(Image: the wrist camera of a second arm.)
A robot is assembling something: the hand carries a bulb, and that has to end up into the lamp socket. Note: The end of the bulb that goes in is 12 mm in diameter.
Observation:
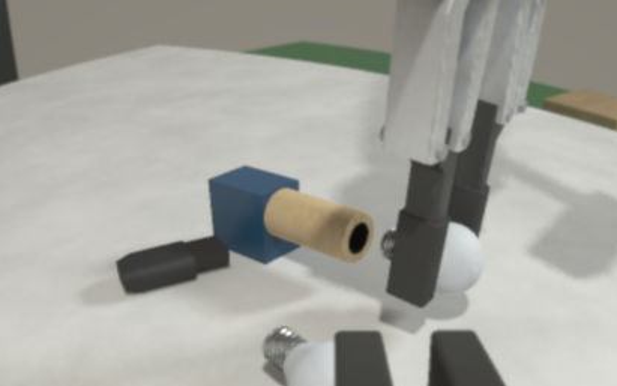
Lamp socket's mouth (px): (358, 238)
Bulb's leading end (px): (390, 243)
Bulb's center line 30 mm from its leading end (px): (455, 261)
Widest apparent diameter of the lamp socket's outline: 34 px
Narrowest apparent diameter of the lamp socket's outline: 19 px
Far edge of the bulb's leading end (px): (400, 247)
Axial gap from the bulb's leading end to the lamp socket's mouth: 12.8 mm
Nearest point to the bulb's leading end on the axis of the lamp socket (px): (387, 248)
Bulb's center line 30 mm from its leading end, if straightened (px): (462, 269)
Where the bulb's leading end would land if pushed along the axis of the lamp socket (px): (362, 233)

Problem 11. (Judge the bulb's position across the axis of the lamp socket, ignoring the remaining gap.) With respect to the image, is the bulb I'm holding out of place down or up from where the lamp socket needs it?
up

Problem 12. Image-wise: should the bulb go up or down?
Down

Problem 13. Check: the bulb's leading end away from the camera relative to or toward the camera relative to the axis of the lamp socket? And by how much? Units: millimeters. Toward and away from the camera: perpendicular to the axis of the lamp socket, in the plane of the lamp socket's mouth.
Away, 1.3 mm

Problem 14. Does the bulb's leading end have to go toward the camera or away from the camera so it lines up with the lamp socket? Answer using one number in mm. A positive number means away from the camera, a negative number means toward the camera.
-1.3

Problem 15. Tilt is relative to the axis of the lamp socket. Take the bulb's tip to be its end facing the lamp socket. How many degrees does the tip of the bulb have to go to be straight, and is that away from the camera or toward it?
12.4°, toward the camera

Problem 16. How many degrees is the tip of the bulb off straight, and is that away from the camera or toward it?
12.4°, away from the camera

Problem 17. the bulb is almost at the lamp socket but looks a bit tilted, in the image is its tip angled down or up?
its tip is angled down.
